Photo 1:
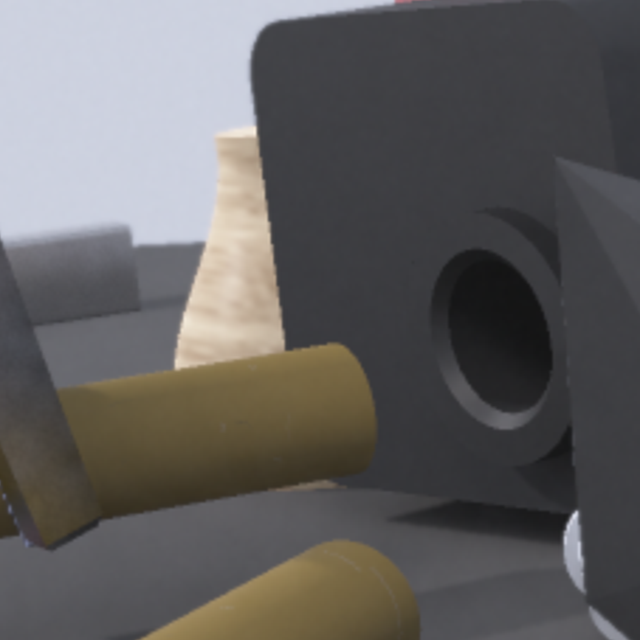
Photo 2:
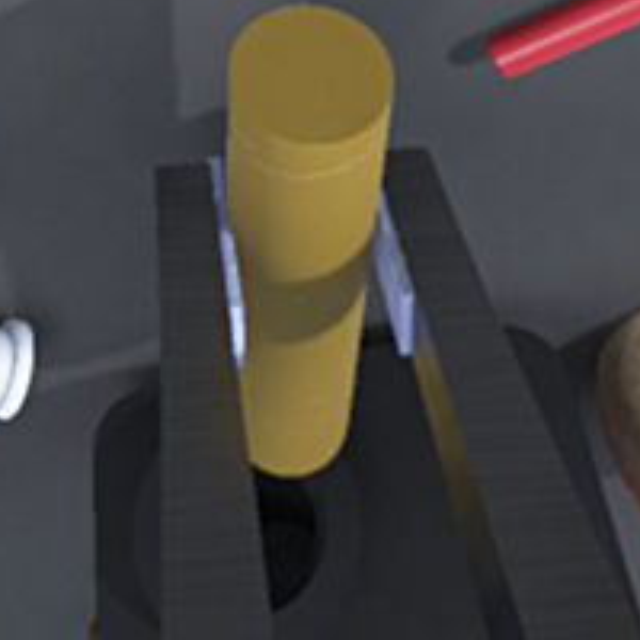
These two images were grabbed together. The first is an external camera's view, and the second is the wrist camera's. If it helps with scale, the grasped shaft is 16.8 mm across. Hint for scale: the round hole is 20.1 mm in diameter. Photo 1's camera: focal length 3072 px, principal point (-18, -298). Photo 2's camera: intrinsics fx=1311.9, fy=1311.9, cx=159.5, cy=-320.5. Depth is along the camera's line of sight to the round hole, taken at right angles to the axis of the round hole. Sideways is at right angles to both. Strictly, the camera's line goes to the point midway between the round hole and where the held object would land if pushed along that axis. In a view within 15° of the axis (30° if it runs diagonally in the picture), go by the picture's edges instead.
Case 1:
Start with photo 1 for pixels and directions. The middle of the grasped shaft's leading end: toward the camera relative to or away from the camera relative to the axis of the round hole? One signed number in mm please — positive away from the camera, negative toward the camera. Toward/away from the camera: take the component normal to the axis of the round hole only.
11

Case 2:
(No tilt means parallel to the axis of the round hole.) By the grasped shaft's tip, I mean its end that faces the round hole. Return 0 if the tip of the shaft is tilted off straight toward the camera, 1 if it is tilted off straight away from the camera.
0

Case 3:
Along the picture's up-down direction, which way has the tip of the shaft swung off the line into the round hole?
Downward

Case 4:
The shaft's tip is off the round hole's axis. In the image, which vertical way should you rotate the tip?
Up

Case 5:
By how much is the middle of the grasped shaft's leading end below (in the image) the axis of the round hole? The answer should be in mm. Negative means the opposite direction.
5

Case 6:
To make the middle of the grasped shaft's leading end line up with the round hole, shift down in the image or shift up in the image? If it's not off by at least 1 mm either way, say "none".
up
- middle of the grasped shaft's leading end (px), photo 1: (344, 408)
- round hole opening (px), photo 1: (489, 338)
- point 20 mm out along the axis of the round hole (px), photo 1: (371, 365)
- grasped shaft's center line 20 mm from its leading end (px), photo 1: (205, 432)
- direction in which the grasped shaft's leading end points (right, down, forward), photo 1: [0.93, -0.07, 0.36]
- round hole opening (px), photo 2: (245, 522)
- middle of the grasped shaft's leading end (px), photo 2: (286, 409)
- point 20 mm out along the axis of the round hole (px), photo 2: (217, 463)
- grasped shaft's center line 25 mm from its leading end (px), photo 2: (292, 320)
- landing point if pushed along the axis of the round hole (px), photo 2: (306, 462)
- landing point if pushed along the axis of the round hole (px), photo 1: (446, 384)

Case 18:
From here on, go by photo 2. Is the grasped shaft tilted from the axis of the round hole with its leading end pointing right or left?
left

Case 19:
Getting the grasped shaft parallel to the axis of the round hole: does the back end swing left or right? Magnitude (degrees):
10 deg left

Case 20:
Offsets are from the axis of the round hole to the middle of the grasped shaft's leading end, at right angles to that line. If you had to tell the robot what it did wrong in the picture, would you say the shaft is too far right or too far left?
I'd say it's too far right.

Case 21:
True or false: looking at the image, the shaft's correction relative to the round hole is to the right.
False

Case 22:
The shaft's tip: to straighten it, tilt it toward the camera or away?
Toward, by 4°.
